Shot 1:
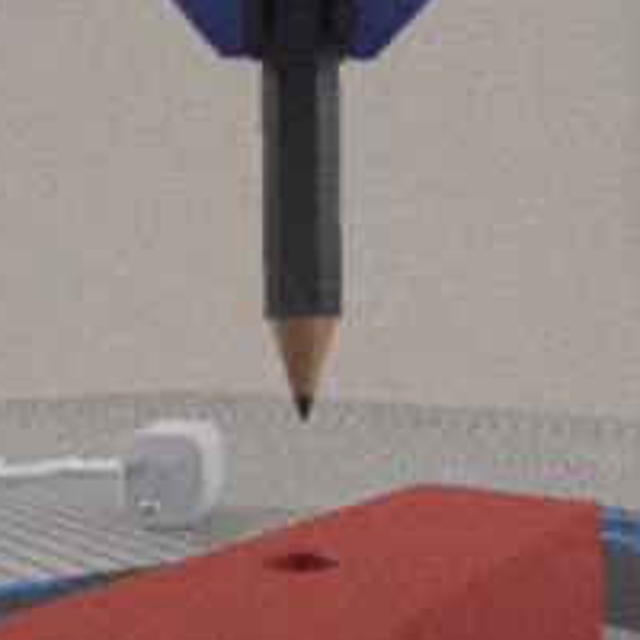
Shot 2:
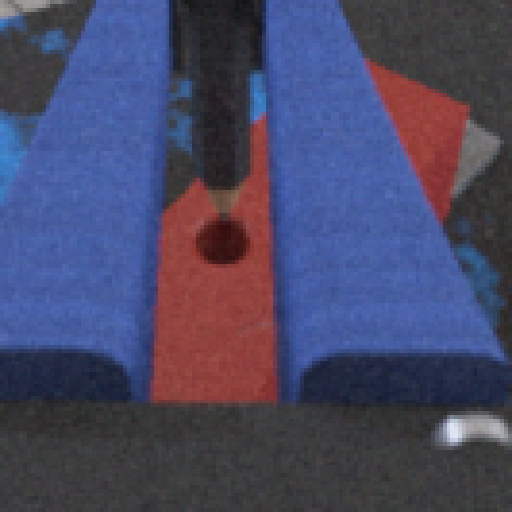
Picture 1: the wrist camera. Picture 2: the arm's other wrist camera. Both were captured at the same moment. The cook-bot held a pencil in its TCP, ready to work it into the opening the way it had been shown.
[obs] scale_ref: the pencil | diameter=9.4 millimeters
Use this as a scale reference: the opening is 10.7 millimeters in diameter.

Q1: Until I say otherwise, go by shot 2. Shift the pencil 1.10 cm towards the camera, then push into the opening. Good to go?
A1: No. That move goes the wrong way. Shift the pencil 1.10 cm away from the camera. Then guide it straight in.
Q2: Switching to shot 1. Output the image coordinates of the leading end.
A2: (304, 420)
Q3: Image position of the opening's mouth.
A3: (299, 558)
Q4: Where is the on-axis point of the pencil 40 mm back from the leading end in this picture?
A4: (300, 83)
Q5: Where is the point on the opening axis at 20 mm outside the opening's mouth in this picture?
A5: (298, 409)
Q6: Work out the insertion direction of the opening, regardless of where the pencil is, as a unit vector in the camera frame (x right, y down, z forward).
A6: [0.01, 1.00, 0.01]
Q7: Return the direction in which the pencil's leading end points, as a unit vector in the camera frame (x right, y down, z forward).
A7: [0.01, 1.00, 0.01]
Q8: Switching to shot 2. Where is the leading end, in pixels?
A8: (224, 218)
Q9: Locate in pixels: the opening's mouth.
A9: (222, 238)
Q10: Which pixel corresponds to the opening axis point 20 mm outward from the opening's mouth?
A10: (220, 167)
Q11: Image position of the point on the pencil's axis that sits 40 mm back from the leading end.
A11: (219, 38)
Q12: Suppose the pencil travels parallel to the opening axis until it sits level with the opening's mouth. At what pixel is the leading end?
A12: (225, 289)
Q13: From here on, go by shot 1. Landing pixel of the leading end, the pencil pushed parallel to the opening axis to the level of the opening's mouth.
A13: (305, 584)
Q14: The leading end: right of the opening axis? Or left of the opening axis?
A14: right
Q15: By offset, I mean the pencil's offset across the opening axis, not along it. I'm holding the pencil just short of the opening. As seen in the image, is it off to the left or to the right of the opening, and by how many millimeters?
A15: To the right, 0.7 mm
